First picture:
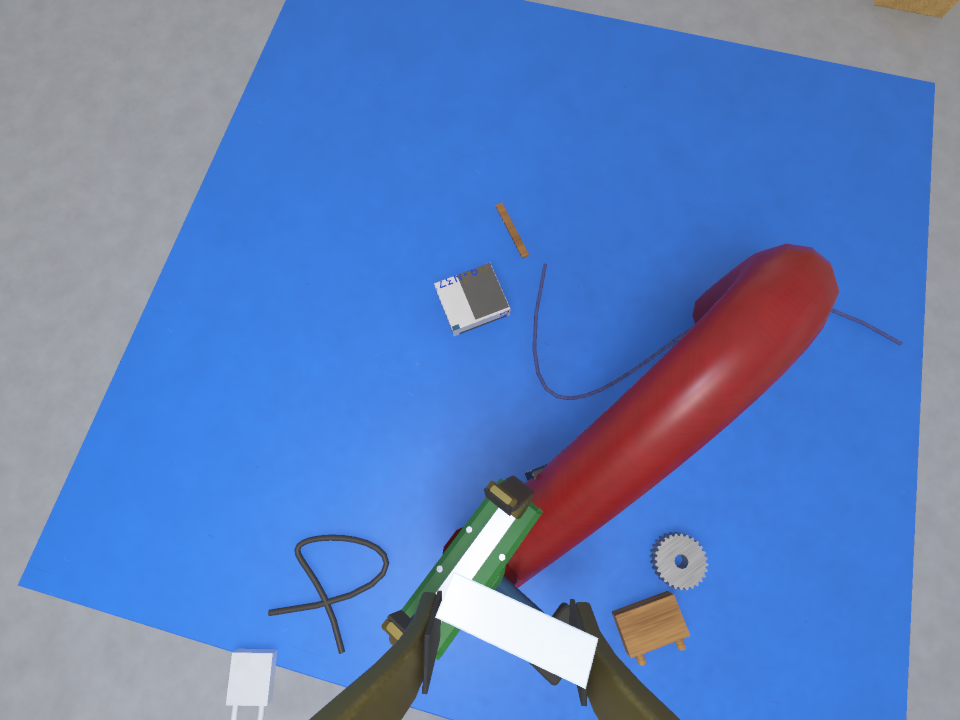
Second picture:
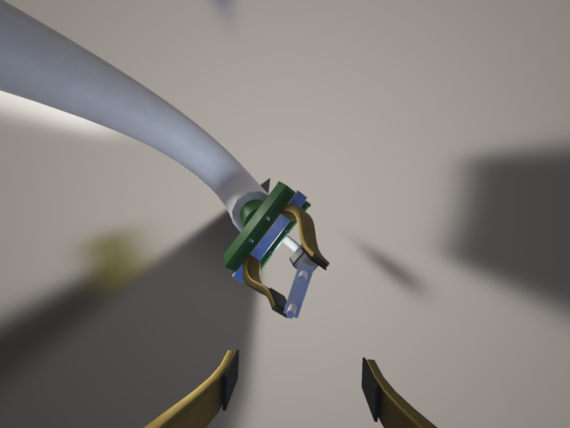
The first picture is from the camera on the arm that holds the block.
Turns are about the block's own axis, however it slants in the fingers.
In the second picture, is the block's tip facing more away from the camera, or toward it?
toward
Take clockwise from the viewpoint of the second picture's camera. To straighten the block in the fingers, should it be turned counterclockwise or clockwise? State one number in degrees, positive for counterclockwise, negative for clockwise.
-19
